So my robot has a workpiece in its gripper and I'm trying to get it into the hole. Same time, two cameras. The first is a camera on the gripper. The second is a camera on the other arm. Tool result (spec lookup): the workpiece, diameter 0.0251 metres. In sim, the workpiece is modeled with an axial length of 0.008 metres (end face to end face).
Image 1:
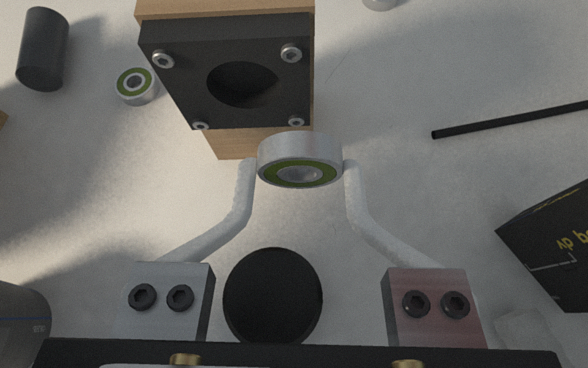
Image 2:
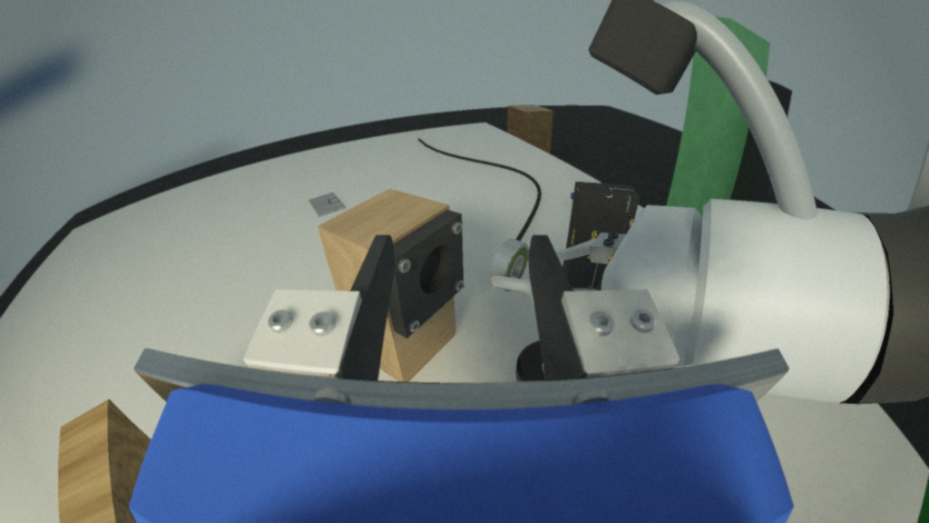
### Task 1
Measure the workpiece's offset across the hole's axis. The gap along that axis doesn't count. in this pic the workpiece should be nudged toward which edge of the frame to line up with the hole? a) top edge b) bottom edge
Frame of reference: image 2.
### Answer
b
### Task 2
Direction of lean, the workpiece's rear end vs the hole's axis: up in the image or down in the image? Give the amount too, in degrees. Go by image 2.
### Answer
down, 2 deg
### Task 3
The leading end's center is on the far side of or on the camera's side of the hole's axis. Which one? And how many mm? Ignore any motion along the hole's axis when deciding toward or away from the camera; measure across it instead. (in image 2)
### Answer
far side, 11.2 mm
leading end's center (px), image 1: (299, 151)
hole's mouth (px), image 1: (244, 87)
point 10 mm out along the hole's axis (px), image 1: (243, 112)
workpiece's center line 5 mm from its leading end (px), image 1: (300, 166)
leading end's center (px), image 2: (503, 262)
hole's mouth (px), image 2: (436, 269)
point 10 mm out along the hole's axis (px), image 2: (452, 276)
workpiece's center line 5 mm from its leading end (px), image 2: (512, 266)
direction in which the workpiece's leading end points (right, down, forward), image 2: [-0.80, -0.35, 0.48]
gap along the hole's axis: 27.2 mm
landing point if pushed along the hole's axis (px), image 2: (458, 246)
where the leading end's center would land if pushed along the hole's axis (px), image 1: (298, 77)
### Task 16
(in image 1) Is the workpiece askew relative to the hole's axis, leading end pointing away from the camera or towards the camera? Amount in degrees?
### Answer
towards, 2 deg
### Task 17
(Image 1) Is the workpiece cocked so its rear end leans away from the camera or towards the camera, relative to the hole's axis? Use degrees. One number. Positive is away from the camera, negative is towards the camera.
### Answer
2
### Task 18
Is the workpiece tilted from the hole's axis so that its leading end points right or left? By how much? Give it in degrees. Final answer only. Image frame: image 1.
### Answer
right, 1 deg
